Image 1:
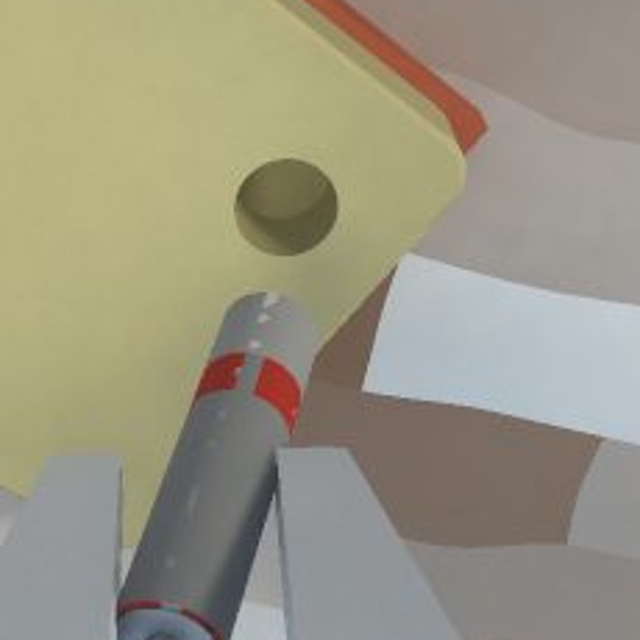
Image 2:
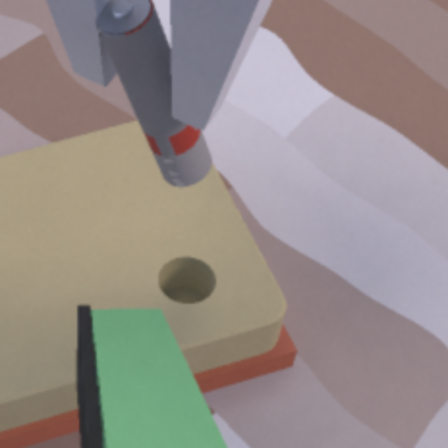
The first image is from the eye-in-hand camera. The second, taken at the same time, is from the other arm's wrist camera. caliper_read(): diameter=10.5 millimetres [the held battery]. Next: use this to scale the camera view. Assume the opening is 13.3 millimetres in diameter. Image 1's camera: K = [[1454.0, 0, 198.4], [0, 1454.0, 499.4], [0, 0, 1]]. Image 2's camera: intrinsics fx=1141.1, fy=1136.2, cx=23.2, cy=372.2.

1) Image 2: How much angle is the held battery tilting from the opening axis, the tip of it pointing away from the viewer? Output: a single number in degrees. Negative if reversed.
4
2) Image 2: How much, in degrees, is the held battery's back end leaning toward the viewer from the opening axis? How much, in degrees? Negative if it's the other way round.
4
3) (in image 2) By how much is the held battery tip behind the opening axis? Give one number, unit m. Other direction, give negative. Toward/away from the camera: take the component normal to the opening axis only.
0.0027
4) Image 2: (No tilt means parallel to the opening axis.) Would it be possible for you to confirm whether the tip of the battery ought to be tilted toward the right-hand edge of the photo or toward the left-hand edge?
It ought to be tilted toward the left-hand edge.
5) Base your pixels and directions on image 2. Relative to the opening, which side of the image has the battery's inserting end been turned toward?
Right
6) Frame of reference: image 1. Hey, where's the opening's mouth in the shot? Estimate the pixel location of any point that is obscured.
(286, 208)
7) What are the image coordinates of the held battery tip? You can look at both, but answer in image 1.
(271, 329)
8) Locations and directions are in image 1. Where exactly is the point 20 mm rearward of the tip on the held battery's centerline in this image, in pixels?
(228, 456)
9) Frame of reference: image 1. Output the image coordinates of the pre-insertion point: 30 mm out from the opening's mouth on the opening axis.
(303, 316)
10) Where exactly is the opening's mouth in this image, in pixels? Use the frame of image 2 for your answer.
(187, 280)
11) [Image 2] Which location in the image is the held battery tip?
(187, 167)
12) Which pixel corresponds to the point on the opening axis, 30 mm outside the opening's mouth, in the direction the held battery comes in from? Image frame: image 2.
(198, 195)
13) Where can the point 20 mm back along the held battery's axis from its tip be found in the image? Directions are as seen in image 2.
(161, 103)
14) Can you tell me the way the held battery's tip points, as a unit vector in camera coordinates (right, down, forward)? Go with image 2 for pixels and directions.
[0.36, 0.46, 0.81]
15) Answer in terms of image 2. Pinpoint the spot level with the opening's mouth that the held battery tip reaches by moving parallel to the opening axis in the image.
(174, 269)
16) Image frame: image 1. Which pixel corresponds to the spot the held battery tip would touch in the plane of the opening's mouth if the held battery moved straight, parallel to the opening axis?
(255, 200)
